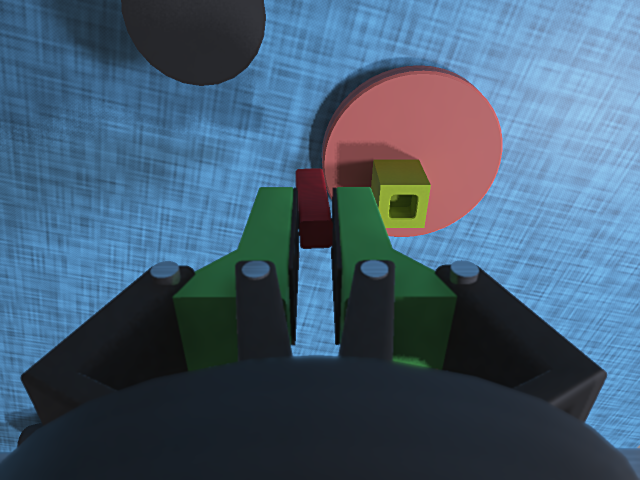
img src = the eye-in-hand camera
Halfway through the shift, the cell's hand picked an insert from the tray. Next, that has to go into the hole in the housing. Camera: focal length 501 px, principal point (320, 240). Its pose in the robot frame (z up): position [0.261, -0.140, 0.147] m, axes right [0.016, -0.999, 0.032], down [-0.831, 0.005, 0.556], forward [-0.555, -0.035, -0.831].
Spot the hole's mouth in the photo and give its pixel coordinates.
(403, 207)
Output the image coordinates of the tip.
(309, 181)
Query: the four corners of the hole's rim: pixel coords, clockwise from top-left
(390, 195), (418, 195), (414, 218), (388, 218)
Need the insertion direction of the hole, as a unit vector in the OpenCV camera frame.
[-0.03, -0.56, 0.83]
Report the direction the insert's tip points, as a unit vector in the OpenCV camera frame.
[-0.07, -0.54, 0.84]
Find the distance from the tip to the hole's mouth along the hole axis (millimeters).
2 mm
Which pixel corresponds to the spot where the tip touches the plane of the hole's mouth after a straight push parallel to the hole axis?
(309, 178)
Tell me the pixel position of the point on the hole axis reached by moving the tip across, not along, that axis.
(404, 209)
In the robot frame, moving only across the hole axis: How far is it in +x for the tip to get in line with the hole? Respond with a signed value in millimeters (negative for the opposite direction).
-9
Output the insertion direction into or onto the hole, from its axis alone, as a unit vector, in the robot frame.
[0.00, 0.00, -1.00]
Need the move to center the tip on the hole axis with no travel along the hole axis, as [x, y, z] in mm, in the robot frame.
[-9.1, -26.8, 0.0]
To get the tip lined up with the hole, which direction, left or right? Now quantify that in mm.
Right, 24 mm
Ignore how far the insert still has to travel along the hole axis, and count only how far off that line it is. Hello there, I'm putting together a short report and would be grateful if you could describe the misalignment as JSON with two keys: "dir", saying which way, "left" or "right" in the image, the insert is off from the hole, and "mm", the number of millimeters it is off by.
{"dir": "left", "mm": 24}
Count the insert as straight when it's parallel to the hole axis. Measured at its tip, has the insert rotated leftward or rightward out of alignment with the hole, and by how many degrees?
Leftward, 3°
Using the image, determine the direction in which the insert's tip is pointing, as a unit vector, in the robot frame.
[-0.02, 0.04, -1.00]
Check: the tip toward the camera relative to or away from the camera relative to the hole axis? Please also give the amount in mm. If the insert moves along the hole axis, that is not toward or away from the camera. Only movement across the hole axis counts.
Toward, 15 mm
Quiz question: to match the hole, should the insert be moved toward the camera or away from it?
Away from it
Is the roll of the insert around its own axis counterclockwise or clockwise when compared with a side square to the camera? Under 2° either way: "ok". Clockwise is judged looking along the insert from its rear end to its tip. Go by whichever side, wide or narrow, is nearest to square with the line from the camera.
Clockwise
